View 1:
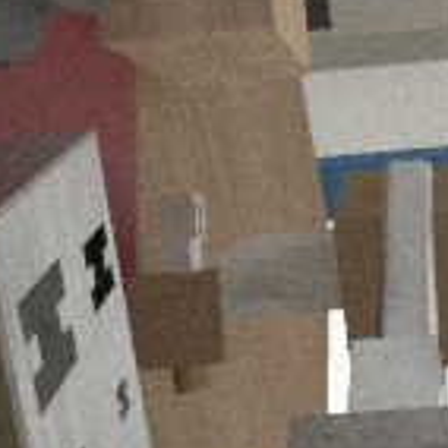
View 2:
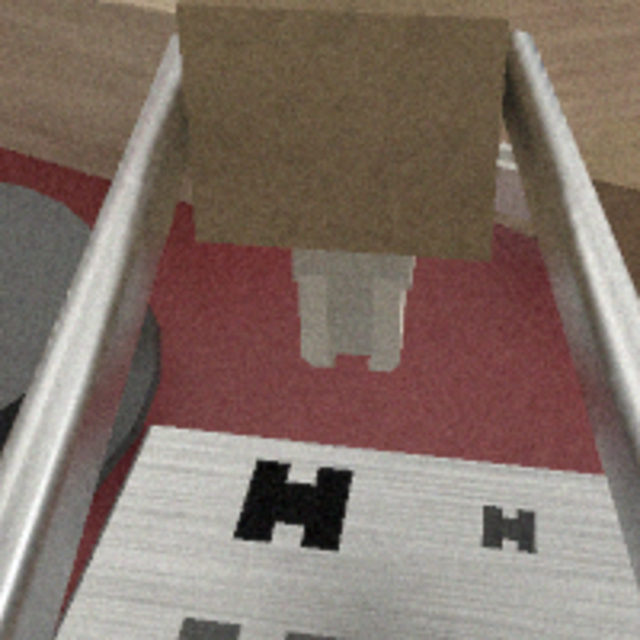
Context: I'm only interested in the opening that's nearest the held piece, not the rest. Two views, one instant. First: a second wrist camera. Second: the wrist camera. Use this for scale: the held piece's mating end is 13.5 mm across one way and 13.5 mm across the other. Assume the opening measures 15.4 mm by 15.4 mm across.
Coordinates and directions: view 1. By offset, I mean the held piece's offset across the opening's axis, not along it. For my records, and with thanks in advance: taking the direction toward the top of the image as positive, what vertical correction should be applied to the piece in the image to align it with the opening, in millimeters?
+4.7 mm
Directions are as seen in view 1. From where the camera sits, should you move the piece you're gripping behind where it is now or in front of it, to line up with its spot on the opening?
In front
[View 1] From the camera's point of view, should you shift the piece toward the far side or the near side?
The near side
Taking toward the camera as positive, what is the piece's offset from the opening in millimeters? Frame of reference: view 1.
-9.5 mm
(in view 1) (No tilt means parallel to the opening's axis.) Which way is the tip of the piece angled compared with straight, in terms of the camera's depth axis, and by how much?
Away from the camera, 2.0°
